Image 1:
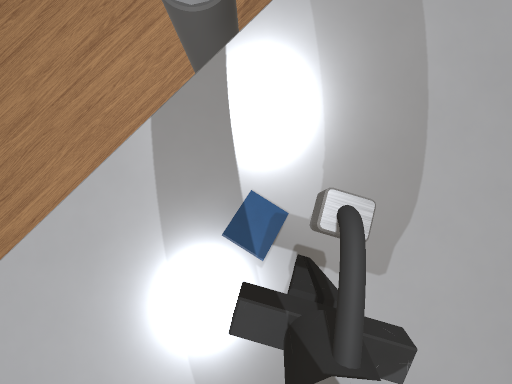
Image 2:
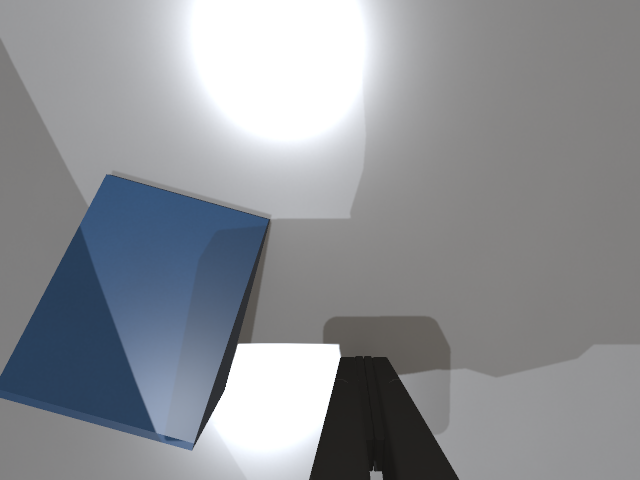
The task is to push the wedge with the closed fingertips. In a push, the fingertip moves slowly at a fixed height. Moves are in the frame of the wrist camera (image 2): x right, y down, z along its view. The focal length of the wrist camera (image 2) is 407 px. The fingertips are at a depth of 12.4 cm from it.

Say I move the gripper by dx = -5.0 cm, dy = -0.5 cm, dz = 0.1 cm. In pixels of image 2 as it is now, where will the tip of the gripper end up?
(199, 351)

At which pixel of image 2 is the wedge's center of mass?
(148, 319)

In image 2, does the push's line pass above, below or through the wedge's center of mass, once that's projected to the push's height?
Below it

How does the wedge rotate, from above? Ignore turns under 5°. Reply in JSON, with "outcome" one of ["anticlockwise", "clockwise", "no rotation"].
{"outcome": "clockwise"}

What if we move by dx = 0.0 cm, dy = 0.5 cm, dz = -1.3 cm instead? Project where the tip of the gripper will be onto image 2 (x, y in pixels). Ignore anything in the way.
(368, 404)
